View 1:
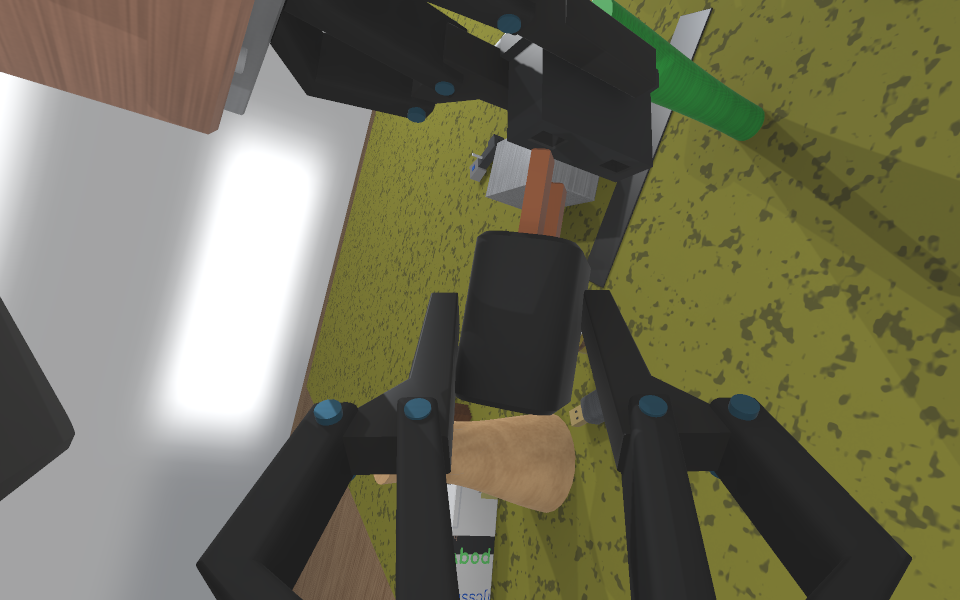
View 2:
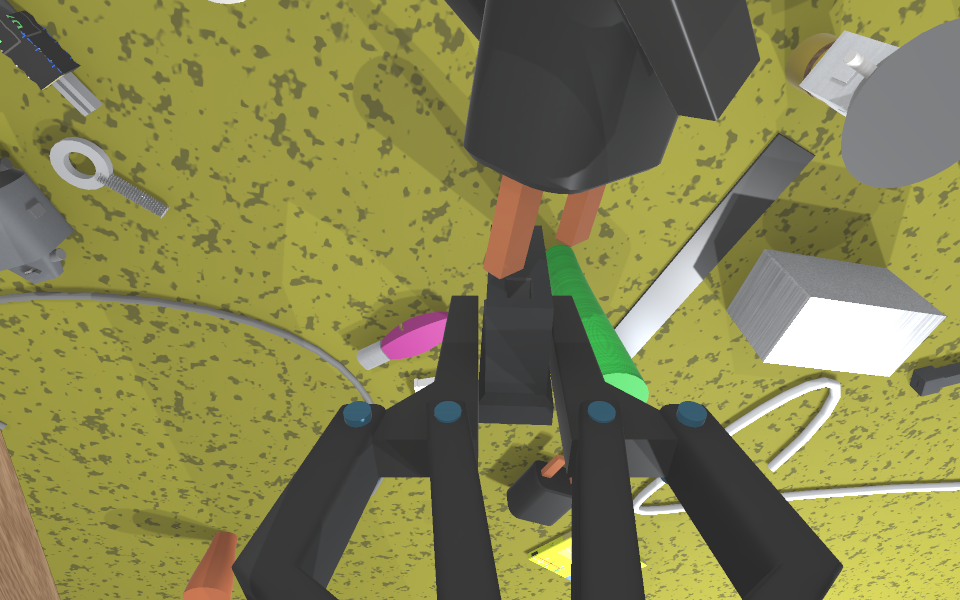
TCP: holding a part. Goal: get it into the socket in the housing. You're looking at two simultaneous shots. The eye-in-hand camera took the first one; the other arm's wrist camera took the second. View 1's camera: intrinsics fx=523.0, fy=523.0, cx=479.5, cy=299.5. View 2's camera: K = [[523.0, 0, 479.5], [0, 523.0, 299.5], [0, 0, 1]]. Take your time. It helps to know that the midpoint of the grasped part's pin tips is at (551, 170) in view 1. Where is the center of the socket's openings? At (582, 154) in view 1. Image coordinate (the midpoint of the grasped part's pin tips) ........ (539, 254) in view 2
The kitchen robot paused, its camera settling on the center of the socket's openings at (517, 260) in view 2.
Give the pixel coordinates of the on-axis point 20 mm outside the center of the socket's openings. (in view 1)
(583, 235)
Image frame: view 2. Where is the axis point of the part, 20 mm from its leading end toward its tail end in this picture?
(568, 151)
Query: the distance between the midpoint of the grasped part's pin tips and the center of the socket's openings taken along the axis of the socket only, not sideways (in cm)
0.46
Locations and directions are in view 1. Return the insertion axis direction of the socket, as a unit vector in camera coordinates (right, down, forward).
[0.03, -0.98, 0.19]
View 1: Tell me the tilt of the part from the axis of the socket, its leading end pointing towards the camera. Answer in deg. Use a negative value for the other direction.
5.8
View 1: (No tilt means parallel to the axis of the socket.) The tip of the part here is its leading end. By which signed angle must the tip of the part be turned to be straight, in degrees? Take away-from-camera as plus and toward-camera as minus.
+5.8°
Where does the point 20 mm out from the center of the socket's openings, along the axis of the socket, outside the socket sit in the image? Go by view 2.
(522, 163)
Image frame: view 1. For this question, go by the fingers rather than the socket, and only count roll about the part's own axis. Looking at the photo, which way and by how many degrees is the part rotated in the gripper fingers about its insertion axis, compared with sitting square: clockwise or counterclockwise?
counterclockwise, 15.4°
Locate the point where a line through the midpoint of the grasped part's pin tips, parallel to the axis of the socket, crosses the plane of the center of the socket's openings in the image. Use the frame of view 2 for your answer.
(538, 276)
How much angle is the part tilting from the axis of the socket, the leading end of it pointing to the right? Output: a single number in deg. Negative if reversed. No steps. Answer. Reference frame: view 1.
8.5
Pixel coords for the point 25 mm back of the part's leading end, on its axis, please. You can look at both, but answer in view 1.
(534, 276)
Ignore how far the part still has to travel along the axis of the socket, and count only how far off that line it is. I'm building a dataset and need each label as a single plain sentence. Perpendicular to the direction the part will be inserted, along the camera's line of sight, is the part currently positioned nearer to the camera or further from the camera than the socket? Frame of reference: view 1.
It is positioned nearer to the camera.
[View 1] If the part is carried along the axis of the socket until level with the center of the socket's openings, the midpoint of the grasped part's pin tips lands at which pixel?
(551, 152)
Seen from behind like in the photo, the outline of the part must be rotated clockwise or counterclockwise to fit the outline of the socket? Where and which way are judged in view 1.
counterclockwise
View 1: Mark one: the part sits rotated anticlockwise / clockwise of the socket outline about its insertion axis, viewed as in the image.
clockwise
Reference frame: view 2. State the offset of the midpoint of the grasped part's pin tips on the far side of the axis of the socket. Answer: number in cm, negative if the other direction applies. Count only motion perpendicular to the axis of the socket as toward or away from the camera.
-0.62
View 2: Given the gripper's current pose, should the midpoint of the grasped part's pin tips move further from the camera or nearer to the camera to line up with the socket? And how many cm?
0.62 cm further
